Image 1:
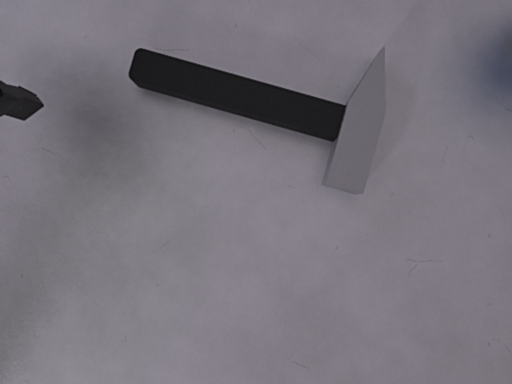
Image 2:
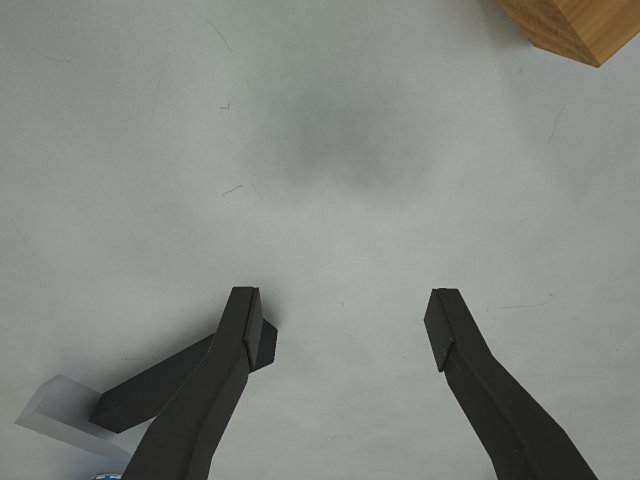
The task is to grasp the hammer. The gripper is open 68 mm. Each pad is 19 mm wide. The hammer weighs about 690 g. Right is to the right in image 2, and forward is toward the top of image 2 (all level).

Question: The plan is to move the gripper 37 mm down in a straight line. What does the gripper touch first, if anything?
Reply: Nothing
